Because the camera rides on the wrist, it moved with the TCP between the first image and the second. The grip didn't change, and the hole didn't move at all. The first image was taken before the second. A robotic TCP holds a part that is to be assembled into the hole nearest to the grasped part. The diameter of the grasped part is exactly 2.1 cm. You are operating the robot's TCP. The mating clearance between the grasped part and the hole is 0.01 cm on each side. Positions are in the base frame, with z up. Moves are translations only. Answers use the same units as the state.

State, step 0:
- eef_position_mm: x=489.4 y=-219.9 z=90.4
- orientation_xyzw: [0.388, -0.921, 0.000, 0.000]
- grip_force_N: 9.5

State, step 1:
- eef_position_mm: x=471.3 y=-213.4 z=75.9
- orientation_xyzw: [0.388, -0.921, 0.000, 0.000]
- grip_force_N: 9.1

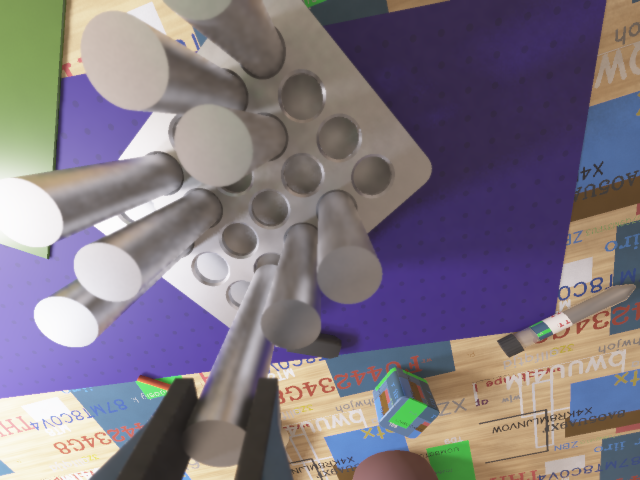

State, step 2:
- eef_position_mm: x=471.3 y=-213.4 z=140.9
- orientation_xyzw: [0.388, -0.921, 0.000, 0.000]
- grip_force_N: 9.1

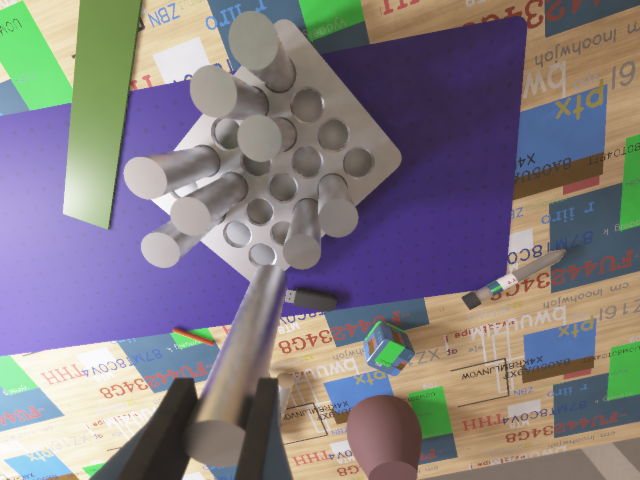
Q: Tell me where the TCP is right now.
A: x=471.3 y=-213.4 z=140.9
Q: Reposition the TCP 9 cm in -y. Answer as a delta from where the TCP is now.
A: x=0.0 y=-90.0 z=0.0
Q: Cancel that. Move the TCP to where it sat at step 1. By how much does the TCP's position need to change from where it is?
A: x=0.0 y=0.0 z=-65.0
